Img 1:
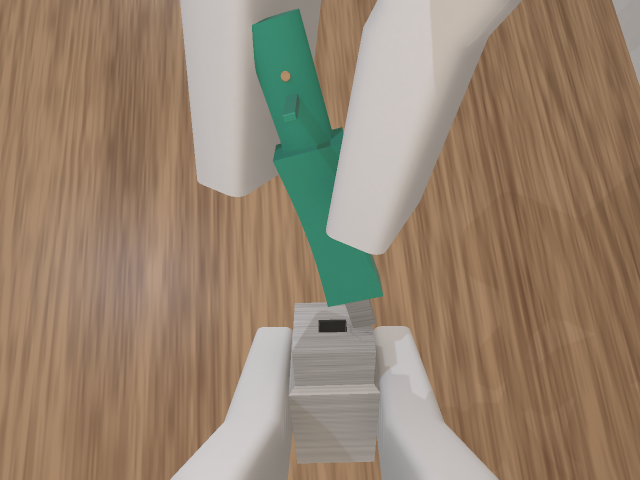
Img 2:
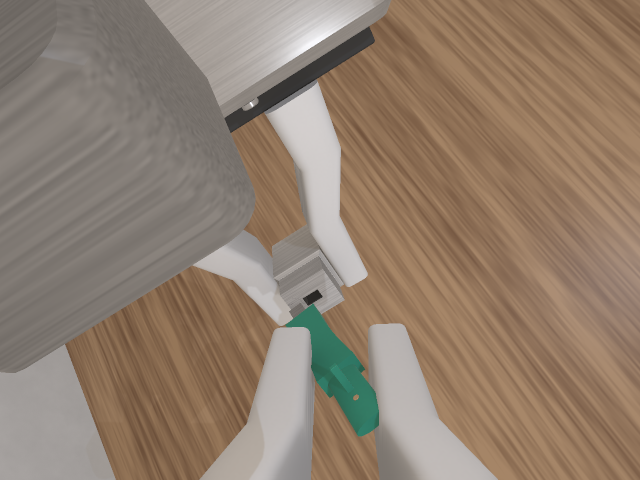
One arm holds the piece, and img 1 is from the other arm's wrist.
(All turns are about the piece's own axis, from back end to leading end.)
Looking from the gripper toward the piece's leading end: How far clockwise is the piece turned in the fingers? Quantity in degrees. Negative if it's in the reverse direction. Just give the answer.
-30
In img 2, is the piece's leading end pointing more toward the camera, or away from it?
away
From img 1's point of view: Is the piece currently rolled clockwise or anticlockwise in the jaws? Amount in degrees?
anticlockwise, 30 degrees
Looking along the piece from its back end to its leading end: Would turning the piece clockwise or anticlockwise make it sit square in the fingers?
clockwise
